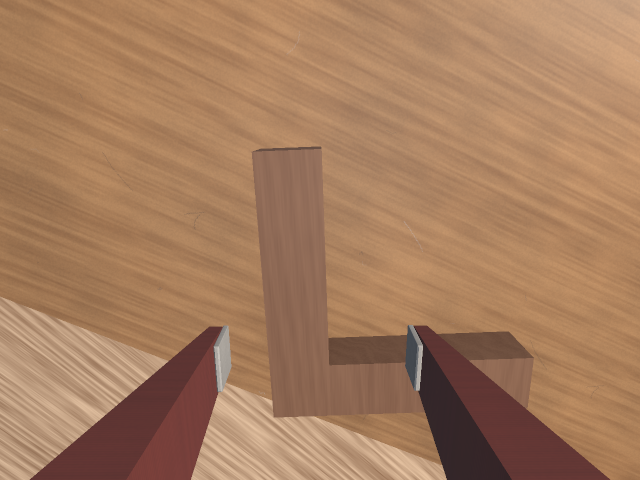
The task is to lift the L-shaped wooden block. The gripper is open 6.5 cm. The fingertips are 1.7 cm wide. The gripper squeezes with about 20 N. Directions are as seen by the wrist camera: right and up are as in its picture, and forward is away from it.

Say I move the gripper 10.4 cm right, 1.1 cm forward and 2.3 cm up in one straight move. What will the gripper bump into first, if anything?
Nothing

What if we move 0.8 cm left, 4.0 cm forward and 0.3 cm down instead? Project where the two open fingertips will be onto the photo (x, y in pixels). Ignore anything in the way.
[232, 329] and [369, 328]

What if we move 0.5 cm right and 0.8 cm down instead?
[245, 368] and [420, 367]

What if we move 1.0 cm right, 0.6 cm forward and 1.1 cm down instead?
[260, 369] and [429, 368]

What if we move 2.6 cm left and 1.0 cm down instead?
[159, 372] and [335, 371]

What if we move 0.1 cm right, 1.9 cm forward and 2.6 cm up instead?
[241, 271] and [397, 270]
